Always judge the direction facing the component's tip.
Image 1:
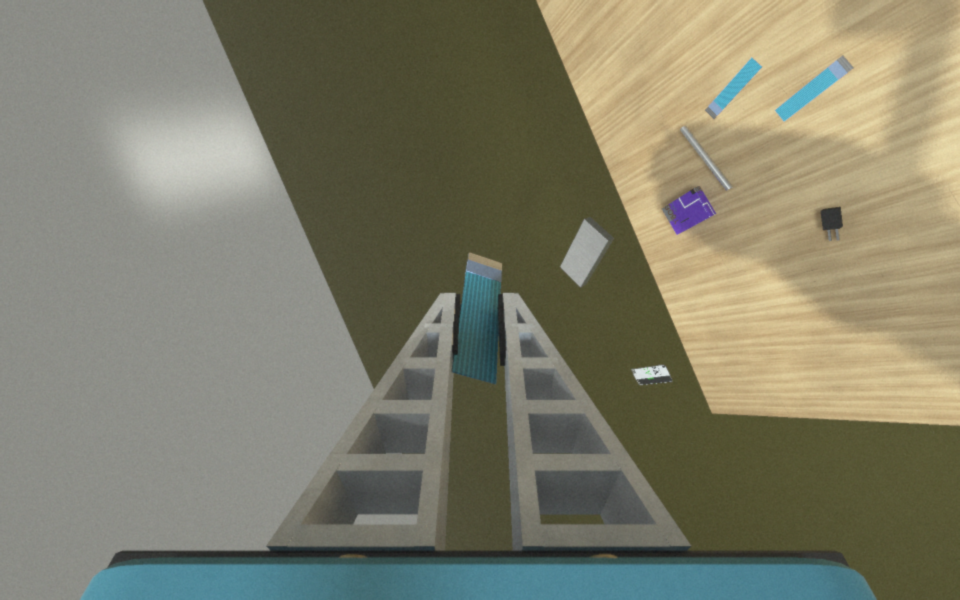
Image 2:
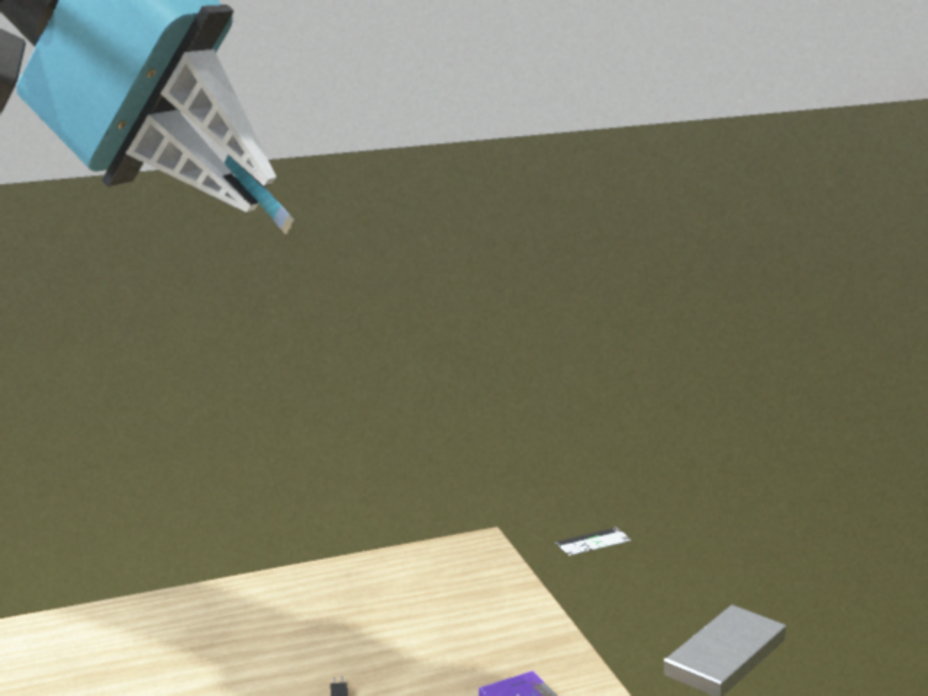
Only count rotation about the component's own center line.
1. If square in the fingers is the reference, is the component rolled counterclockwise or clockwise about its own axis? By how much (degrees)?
Counterclockwise, 20°
